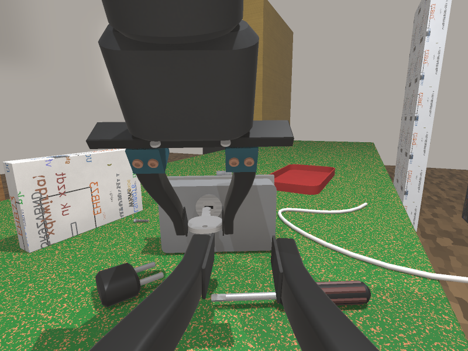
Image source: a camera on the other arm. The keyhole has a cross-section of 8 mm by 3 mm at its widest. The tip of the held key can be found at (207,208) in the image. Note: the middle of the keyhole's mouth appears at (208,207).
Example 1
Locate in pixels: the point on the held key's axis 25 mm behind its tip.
(206,218)
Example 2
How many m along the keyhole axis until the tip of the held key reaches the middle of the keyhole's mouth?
Can't tell exactly from this far: probably 0.000 to 0.022 m. A closer look would help.
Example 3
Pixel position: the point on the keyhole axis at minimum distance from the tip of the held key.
(208,208)
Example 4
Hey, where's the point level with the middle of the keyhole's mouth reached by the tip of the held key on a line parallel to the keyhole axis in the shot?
(207,207)
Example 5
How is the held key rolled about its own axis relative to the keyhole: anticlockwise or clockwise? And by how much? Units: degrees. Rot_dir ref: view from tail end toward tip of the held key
Unclear from this view: probably between 10° clockwise and 21° anticlockwise. A closer look or another angle would help.
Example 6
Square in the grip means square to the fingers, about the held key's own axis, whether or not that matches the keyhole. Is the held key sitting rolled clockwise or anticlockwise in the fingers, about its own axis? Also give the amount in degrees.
Unclear from this view: probably between 19° clockwise and 11° anticlockwise. I'd look again from closer, or from another side.
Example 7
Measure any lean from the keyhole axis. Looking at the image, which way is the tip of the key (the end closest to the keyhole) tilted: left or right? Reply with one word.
left
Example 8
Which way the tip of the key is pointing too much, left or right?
It points too much to the left.
